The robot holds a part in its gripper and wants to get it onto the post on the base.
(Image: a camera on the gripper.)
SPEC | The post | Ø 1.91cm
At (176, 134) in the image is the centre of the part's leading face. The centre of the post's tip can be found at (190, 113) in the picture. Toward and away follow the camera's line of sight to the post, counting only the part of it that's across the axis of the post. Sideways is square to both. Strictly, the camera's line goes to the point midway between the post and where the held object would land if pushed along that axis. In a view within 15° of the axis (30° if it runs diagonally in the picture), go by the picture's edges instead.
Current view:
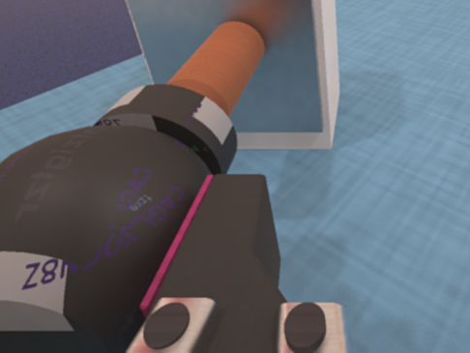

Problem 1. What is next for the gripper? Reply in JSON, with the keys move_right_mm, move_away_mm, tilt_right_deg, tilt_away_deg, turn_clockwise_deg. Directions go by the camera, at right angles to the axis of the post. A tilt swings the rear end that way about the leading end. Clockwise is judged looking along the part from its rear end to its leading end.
{"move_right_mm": -0.4, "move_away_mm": 2.0, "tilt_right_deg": 0, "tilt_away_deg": 0, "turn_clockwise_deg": 0}
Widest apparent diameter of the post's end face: 58 px
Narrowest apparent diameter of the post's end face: 42 px
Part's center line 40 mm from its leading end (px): (57, 303)
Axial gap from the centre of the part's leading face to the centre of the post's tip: 10.6 mm
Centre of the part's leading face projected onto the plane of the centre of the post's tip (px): (194, 109)
